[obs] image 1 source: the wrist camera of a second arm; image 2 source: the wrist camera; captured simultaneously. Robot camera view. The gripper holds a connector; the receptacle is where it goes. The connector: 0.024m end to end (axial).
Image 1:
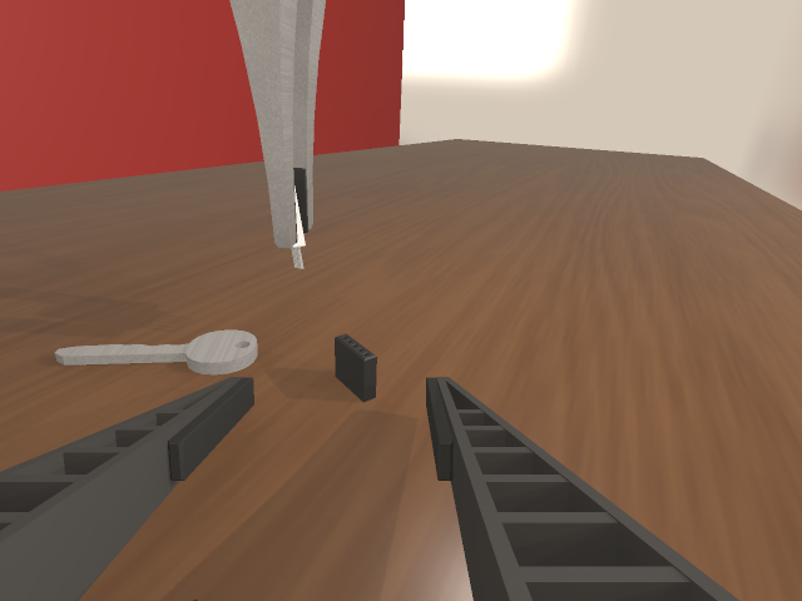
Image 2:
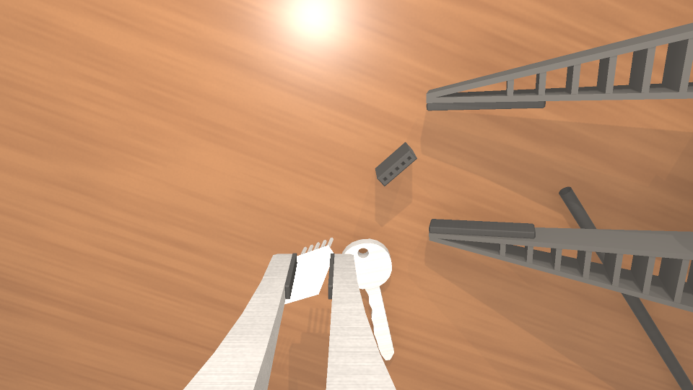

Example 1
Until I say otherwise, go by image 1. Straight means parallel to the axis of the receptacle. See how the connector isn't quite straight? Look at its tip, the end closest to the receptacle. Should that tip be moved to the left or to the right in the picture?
Left

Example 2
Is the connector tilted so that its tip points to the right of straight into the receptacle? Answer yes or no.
yes

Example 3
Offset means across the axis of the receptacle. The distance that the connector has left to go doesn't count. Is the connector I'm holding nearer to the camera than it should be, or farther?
It's farther than it should be.

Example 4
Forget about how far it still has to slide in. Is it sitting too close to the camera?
No

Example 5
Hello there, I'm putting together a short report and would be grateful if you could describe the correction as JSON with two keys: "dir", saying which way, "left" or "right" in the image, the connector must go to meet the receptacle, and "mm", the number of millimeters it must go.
{"dir": "right", "mm": 14.5}

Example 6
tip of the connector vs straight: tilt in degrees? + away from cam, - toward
-15°

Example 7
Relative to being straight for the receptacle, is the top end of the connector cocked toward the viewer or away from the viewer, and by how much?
Away from the viewer, 15°
